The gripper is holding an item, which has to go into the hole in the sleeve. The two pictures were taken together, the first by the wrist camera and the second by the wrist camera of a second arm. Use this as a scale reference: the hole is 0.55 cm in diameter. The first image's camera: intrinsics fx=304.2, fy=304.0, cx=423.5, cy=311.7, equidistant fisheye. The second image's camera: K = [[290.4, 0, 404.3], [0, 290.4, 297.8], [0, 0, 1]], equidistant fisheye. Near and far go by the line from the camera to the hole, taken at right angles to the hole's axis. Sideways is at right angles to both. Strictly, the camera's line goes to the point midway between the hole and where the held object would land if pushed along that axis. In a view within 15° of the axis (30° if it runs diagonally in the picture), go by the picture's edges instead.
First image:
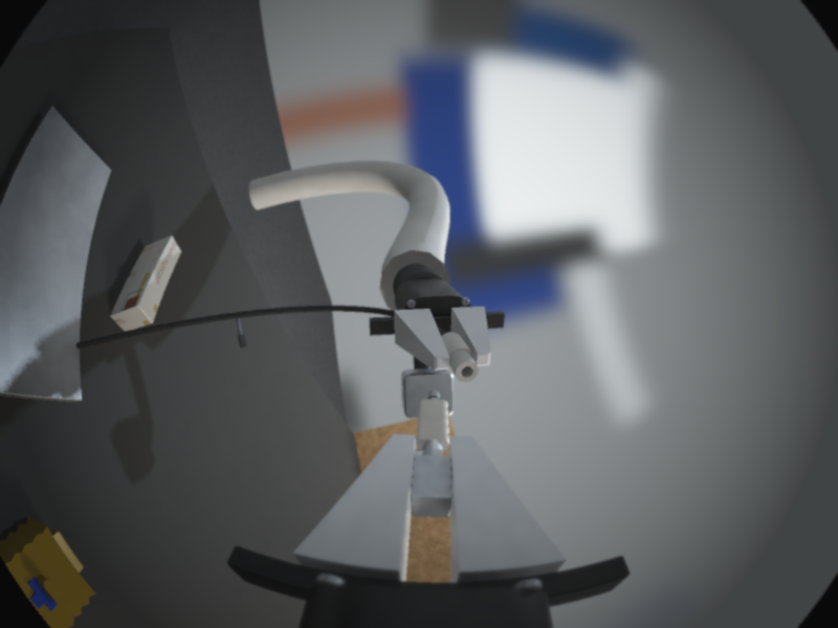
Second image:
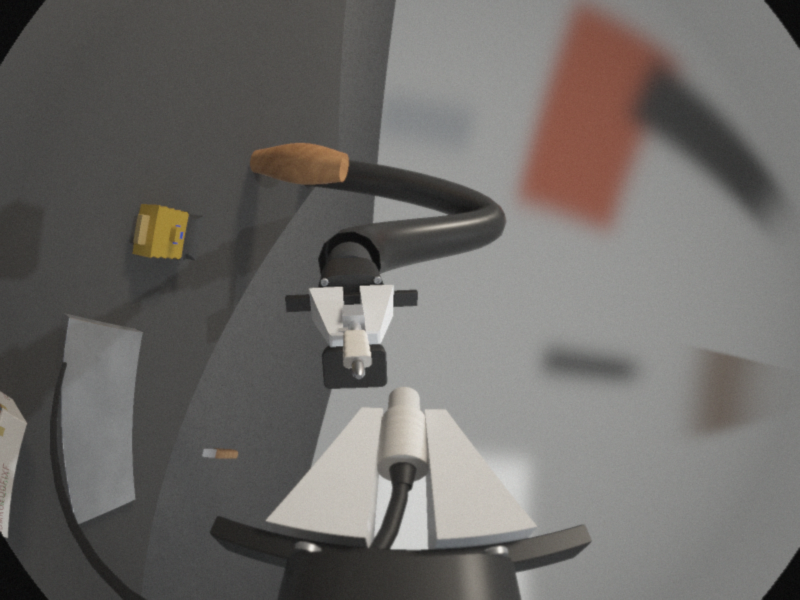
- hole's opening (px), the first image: x=467, y=371
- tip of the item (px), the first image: x=433, y=391
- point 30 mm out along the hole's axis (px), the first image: x=490, y=410
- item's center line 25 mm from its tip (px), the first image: x=432, y=429
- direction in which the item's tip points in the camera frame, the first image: [0.04, -0.32, 0.95]
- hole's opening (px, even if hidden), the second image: x=403, y=398
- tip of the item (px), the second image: x=359, y=376
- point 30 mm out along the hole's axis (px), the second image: x=404, y=355
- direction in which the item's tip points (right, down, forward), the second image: [0.20, 0.35, -0.92]
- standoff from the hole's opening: 6.8 mm
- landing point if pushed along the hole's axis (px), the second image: x=356, y=387
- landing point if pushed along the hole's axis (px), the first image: x=430, y=383

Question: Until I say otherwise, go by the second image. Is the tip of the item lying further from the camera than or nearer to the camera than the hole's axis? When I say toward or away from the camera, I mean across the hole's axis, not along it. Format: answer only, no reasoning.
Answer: nearer

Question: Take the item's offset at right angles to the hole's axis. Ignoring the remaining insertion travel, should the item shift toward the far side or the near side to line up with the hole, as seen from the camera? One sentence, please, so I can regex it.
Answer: It should shift toward the far side.

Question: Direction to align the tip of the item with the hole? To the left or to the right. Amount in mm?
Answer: 17.0 mm right

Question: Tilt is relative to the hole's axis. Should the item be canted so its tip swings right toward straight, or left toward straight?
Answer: Left

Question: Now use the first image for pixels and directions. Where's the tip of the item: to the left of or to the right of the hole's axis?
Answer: left

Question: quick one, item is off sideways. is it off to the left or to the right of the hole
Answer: to the left

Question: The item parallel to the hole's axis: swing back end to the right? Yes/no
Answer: yes
